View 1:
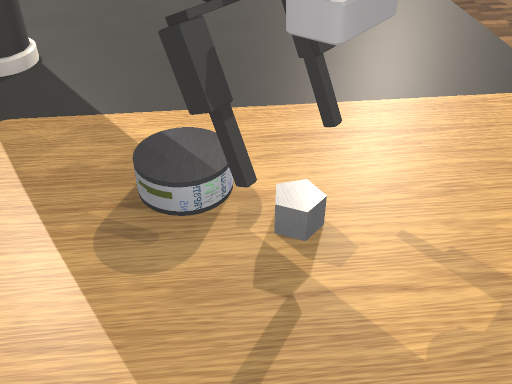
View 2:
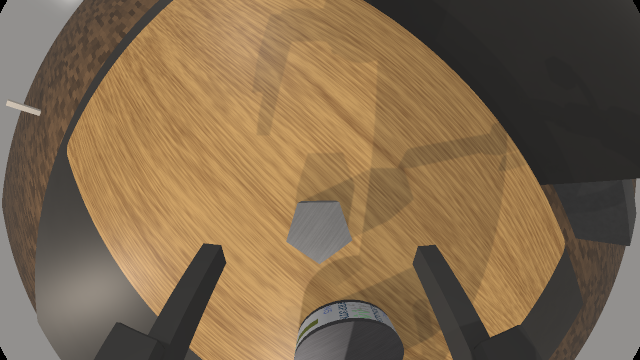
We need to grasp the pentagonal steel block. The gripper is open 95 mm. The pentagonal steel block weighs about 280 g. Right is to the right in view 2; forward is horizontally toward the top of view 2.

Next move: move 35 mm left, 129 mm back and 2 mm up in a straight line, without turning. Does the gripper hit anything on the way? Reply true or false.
false
